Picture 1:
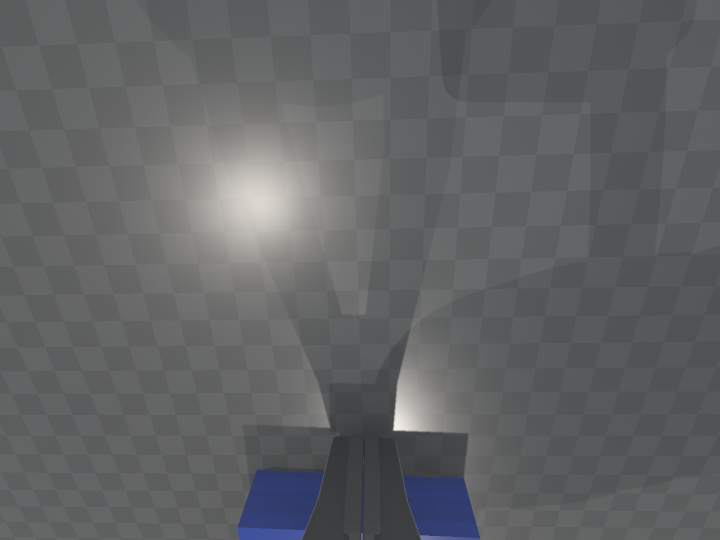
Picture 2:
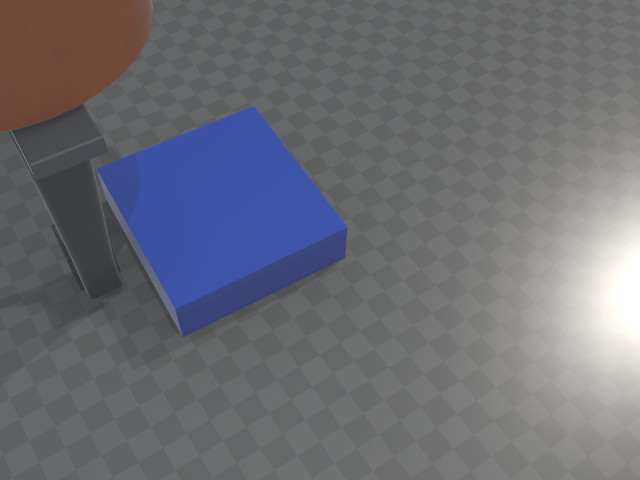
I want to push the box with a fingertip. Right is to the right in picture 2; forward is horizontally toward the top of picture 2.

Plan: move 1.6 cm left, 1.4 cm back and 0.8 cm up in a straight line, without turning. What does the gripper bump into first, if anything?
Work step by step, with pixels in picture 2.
Path of the gripper's tip: [96, 273] to [43, 292]
Height above the table: 0.6 cm to 1.4 cm
Nothing is in the way.
Answer: Nothing
